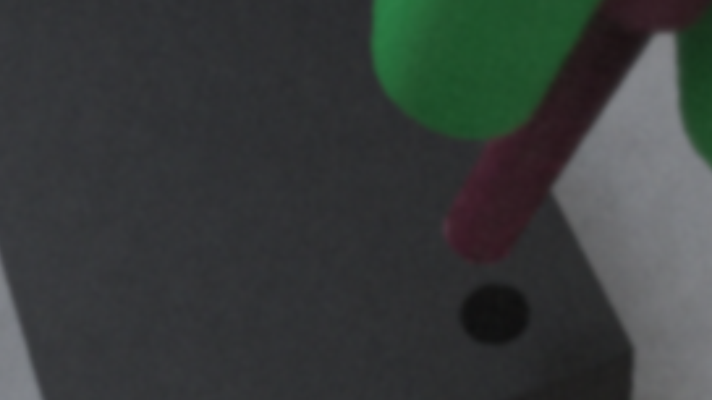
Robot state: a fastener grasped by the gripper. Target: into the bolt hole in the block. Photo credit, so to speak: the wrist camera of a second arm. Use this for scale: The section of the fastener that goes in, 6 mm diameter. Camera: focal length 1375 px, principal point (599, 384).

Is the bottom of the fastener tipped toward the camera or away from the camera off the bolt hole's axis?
Away
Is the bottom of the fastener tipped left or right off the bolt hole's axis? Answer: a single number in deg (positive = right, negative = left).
-20
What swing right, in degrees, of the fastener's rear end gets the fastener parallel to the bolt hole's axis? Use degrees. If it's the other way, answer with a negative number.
-20
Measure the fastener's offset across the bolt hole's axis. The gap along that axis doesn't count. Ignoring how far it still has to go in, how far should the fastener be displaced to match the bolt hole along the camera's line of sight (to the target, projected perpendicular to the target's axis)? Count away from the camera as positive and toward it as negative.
-1 mm
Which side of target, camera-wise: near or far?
Far.
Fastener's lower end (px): (477, 234)
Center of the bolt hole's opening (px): (495, 314)
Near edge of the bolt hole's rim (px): (499, 345)
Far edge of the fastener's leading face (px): (475, 202)
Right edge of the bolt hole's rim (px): (530, 309)
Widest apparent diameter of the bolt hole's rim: 72 px
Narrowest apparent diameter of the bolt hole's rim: 62 px
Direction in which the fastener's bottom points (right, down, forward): [-0.36, 0.37, 0.86]
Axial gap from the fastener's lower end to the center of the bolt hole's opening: 11 mm
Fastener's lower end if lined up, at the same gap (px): (486, 248)
